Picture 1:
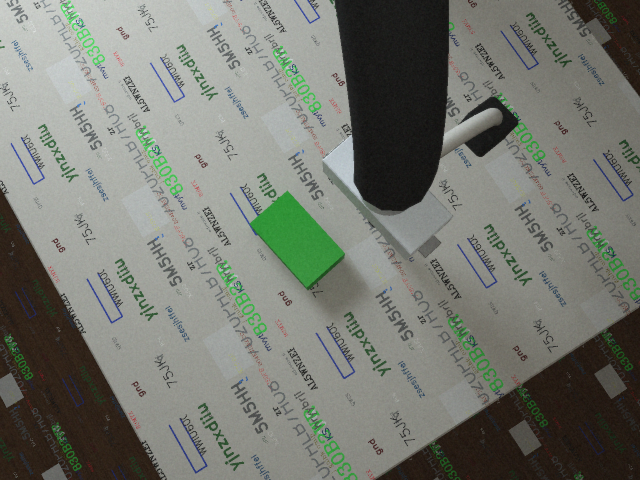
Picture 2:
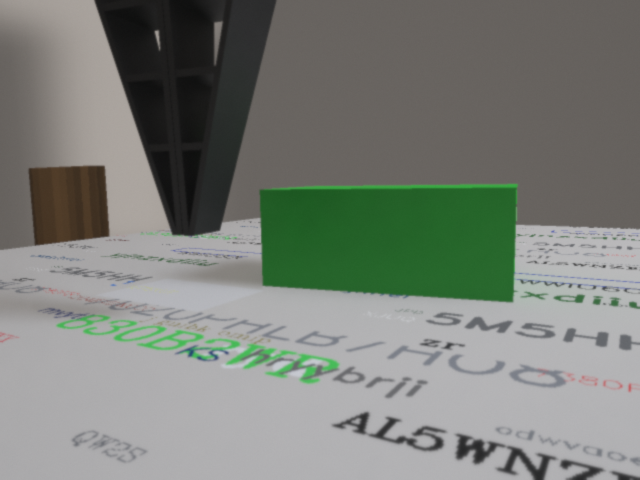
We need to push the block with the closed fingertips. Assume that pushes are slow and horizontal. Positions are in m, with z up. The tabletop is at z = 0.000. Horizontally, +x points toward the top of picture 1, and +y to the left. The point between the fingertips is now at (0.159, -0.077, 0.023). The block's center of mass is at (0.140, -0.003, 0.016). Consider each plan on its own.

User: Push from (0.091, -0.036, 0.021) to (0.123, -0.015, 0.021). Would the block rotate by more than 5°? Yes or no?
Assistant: No

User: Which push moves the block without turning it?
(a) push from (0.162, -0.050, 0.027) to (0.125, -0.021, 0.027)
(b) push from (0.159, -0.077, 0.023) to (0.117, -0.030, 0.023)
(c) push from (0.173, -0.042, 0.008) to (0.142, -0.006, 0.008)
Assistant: (c)

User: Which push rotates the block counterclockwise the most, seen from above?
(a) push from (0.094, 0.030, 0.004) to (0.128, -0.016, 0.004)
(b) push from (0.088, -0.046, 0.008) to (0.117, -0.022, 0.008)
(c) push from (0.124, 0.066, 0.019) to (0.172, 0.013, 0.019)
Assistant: (a)

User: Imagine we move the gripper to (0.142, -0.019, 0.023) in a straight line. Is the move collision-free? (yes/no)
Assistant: no
